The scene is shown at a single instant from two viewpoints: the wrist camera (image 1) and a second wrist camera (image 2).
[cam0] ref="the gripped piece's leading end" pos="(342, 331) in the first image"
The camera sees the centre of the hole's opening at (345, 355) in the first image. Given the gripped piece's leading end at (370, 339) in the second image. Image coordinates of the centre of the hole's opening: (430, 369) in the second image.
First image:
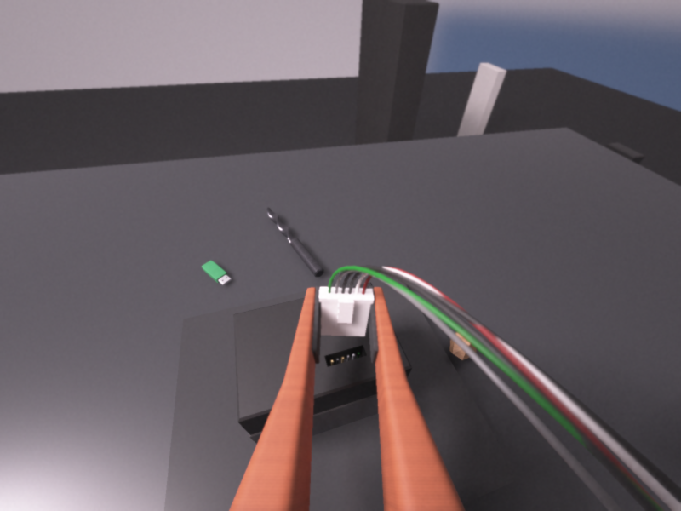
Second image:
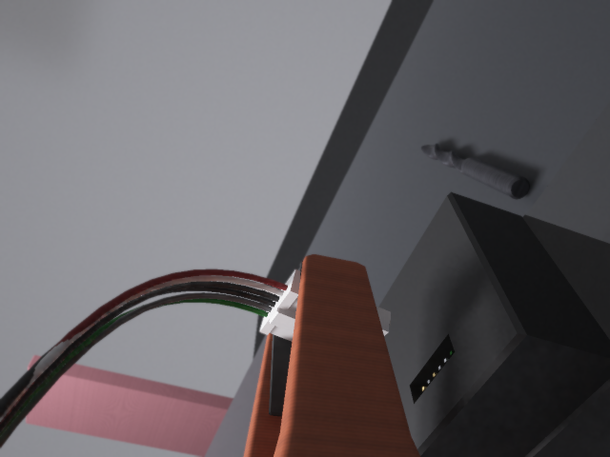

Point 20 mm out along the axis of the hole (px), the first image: (347, 333)
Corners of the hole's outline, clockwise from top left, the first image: (324, 355), (363, 344), (367, 355), (327, 367)
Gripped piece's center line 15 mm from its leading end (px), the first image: (345, 307)
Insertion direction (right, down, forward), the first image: [-0.01, 0.69, 0.72]
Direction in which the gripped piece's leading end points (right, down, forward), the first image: [-0.05, 0.77, 0.64]
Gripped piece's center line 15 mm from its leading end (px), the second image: (309, 315)
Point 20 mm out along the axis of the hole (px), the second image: (347, 348)
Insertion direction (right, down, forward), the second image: [0.94, 0.28, 0.21]
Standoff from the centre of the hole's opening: 13.9 mm
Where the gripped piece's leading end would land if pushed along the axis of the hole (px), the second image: (425, 354)
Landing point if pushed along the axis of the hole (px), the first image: (342, 346)

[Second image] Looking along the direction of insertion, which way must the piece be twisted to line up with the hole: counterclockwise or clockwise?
counterclockwise

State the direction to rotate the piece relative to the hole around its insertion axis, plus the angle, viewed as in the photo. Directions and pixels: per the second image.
counterclockwise, 17°

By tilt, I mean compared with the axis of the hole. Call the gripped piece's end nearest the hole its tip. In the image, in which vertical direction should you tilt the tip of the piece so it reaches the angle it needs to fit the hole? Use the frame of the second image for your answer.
Up

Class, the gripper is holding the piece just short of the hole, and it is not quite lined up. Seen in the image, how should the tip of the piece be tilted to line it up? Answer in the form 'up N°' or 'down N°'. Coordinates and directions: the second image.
up 7°

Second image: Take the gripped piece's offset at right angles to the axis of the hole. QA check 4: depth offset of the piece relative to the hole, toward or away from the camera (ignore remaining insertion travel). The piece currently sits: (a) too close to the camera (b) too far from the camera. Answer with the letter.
b

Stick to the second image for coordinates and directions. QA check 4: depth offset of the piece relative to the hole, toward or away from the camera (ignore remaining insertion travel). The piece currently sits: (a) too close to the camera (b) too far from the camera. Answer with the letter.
b
